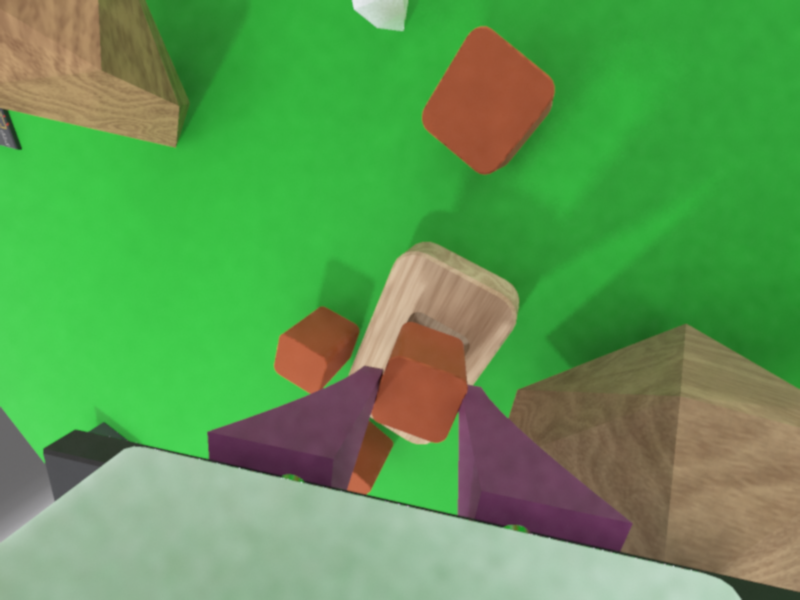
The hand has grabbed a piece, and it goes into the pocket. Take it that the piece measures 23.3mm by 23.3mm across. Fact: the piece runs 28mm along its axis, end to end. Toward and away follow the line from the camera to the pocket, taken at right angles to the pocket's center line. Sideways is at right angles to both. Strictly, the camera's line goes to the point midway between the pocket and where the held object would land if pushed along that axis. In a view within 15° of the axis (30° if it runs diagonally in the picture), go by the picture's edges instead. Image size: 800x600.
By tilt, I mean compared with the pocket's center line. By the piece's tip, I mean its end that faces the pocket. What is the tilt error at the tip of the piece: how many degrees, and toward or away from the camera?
13° away from the camera
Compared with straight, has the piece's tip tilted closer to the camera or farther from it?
Farther from the camera.
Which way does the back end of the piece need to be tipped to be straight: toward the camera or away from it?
The back end needs to be tipped away from the camera.
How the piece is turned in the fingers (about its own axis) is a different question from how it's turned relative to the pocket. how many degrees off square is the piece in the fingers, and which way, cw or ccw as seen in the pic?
11° cw
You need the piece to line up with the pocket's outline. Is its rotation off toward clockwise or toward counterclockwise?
It's off toward counterclockwise.
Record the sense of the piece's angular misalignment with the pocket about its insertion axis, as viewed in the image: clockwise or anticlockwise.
anticlockwise
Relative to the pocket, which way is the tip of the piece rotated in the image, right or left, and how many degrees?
Left, 9 degrees
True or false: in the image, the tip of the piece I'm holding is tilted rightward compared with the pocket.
False
